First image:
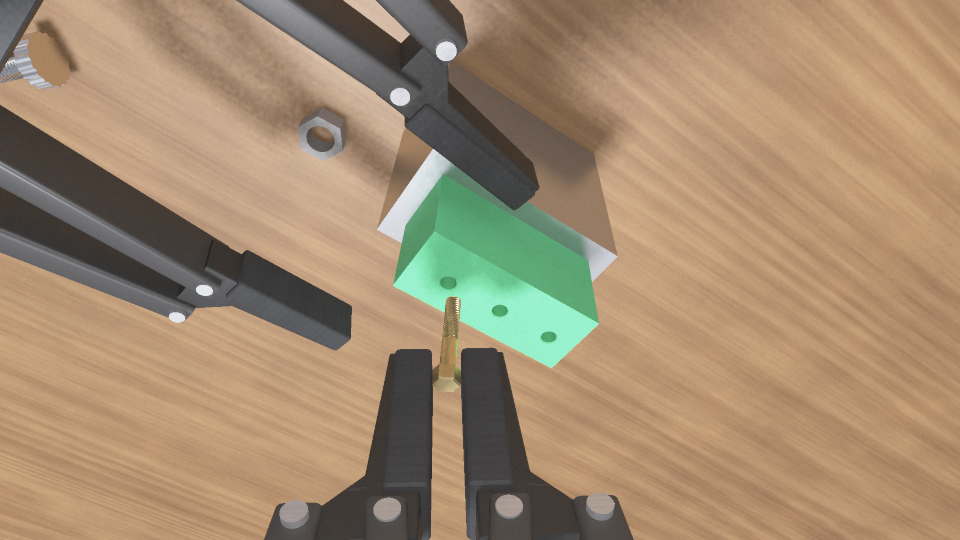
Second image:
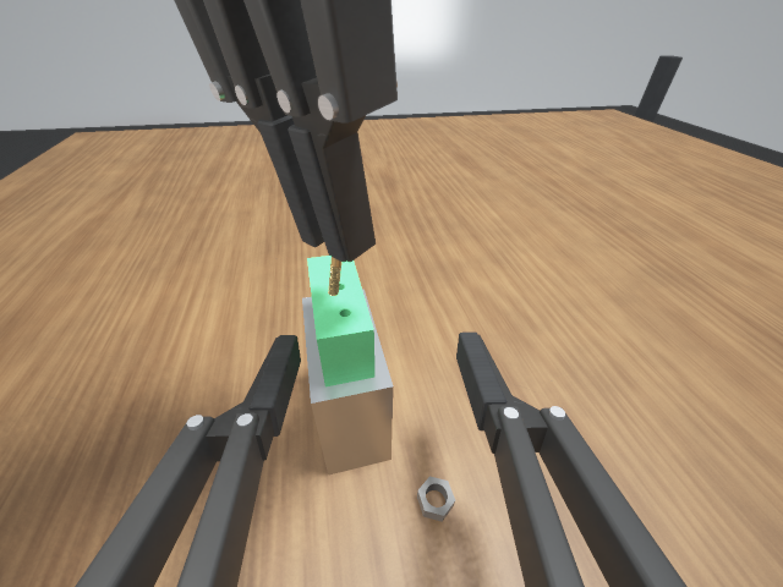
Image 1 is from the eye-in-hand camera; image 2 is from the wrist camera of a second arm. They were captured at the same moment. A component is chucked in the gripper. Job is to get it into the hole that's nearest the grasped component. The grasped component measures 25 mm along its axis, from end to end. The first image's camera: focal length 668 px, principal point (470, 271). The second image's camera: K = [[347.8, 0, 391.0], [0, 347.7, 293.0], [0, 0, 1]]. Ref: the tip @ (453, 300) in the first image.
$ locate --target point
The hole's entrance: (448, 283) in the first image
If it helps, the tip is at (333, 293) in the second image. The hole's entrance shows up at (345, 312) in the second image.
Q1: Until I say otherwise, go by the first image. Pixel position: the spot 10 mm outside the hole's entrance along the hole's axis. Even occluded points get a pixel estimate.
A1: (445, 308)
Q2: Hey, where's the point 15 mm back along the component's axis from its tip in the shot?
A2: (449, 350)
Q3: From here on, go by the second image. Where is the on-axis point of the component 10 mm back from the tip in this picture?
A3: (335, 270)
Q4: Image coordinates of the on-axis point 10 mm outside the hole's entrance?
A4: (343, 293)
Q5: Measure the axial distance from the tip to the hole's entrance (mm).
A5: 10.6
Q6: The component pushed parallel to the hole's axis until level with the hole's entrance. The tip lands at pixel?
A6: (335, 313)
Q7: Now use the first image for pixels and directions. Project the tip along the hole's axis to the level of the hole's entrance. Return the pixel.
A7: (455, 274)
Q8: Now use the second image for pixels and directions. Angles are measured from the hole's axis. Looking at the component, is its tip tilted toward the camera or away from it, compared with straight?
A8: toward
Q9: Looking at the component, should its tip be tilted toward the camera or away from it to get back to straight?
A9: away
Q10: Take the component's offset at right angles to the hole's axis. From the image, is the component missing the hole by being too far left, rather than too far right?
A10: Yes
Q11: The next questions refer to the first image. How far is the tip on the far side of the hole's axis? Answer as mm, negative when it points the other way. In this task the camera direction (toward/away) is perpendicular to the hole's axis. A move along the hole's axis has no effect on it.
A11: -3.3
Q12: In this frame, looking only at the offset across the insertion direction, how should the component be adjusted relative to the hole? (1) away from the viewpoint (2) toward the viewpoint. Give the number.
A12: 1
